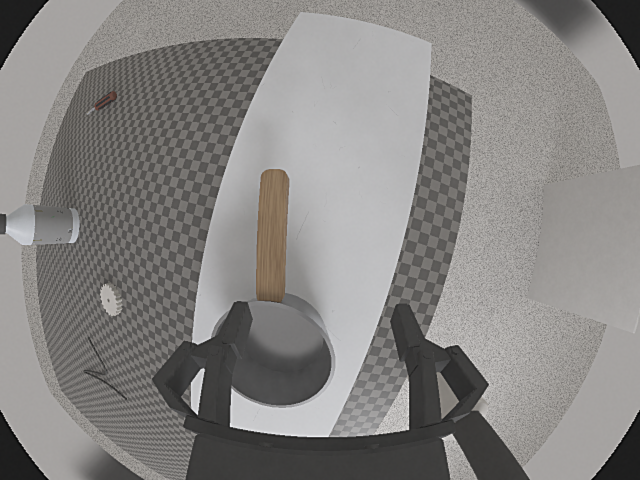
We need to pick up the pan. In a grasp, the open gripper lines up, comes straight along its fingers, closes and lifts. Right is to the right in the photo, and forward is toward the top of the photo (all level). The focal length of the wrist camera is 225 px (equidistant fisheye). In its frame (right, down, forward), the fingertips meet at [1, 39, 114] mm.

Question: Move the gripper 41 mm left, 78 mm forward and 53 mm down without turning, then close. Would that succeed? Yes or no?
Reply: No

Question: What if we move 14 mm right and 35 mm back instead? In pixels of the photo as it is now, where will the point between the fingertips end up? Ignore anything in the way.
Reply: [345, 369]

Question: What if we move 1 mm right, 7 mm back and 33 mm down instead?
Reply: [323, 306]

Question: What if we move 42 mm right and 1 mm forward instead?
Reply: [399, 309]

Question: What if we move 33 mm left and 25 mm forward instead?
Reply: [257, 267]

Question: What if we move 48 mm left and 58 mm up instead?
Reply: [174, 361]

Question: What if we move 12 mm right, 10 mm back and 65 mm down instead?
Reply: [336, 297]

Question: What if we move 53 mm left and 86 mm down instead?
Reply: [264, 280]

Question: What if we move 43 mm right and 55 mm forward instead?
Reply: [404, 210]
